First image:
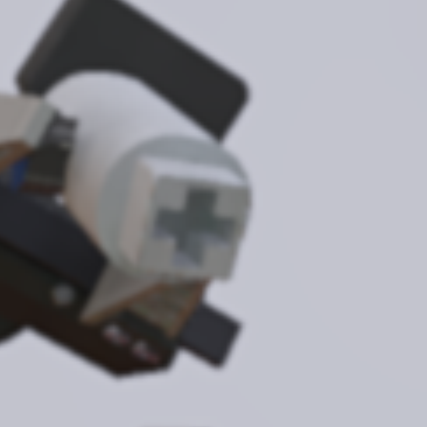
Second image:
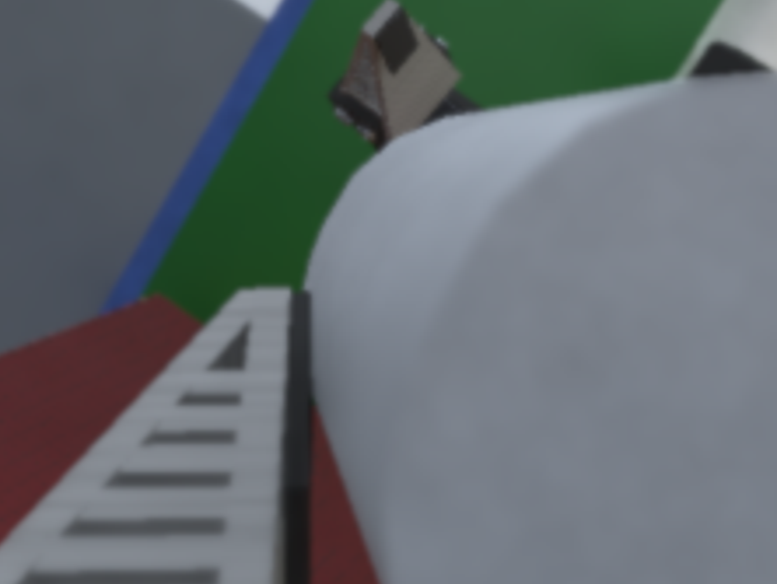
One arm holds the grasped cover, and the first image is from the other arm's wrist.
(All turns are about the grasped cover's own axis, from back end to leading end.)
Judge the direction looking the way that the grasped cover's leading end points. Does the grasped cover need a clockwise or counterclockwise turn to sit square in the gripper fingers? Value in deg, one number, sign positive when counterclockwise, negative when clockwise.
23
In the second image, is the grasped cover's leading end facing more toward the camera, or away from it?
Away
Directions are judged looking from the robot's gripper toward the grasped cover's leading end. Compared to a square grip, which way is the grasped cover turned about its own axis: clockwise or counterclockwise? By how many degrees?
23° clockwise
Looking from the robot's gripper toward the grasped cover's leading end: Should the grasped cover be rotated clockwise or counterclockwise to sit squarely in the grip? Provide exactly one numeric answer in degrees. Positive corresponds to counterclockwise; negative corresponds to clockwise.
23
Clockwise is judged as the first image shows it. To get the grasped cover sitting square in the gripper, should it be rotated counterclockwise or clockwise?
Clockwise
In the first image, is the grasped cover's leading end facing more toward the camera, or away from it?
Toward
